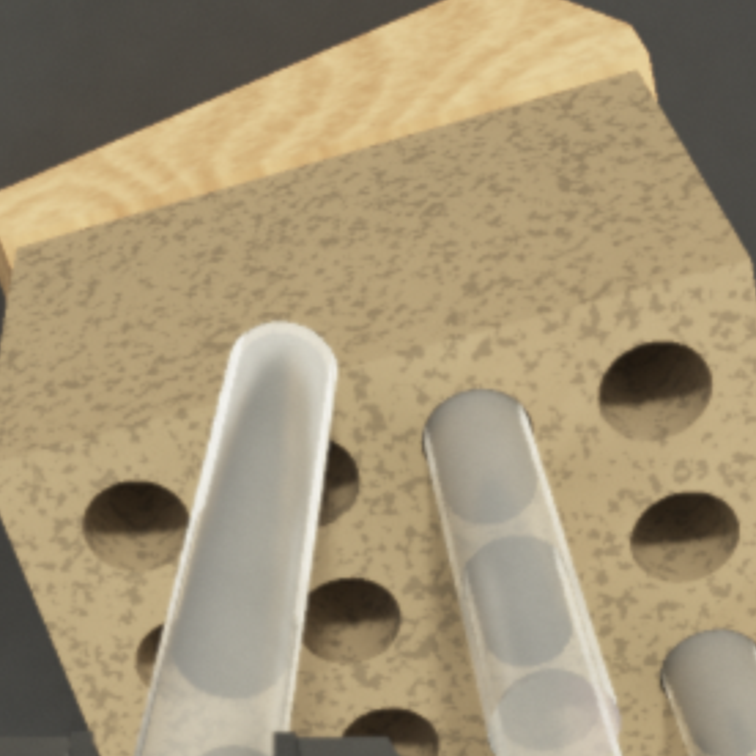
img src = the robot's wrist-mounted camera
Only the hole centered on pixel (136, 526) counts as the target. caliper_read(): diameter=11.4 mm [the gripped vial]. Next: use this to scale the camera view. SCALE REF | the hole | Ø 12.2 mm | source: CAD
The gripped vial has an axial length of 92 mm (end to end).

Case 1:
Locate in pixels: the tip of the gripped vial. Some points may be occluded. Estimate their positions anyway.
x=283, y=366
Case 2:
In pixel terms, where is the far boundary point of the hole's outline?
x=139, y=572
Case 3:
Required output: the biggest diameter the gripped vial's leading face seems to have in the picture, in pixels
98
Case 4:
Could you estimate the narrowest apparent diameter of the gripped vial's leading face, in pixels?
86
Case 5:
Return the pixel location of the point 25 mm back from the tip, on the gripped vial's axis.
x=260, y=488
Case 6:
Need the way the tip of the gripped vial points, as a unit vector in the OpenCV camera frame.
[0.14, -0.52, 0.84]
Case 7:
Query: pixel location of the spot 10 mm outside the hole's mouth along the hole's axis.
x=135, y=576
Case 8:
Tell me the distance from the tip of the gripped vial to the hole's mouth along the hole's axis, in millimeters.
3
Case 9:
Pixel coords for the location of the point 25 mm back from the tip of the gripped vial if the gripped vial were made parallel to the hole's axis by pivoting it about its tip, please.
x=295, y=490
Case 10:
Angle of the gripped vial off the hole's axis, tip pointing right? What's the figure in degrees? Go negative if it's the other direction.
7.6
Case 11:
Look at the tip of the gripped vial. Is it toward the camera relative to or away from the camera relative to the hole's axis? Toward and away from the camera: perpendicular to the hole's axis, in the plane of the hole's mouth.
Toward
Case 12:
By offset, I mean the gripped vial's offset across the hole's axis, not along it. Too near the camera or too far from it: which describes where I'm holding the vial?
Too near the camera.
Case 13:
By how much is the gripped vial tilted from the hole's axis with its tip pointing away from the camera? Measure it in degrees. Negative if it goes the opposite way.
0.5
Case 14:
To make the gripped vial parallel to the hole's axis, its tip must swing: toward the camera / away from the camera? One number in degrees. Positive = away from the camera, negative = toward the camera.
-0.5
